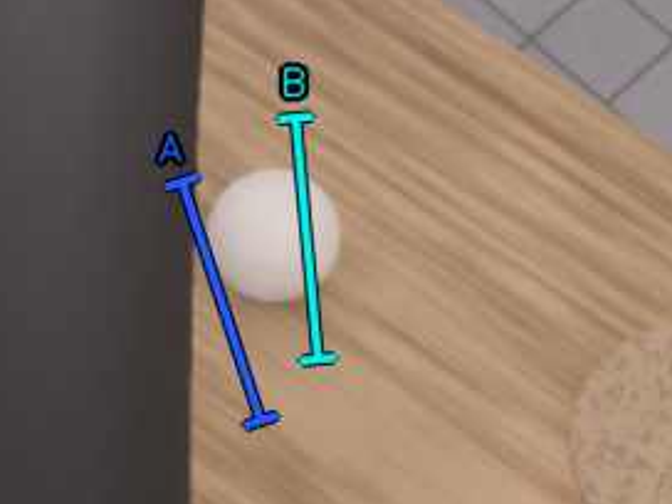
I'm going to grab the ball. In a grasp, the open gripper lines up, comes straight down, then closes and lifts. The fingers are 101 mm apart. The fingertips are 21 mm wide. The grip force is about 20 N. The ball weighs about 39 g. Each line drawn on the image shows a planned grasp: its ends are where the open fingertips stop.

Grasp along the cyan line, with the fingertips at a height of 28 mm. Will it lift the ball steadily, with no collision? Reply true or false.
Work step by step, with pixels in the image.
Open fingertips: [295, 117] and [318, 359]
Way in: clear.
The fingers overlap it by 22 mm from their tips.
Width at the pads: 48 mm
Once gripped, the pads press on it about 15° from head-on.
Weight: about 39 g
Center of mass: [273, 235], 12 mm horizontally from the middle of where it's gripped
The pads can hold that.
Answer: true
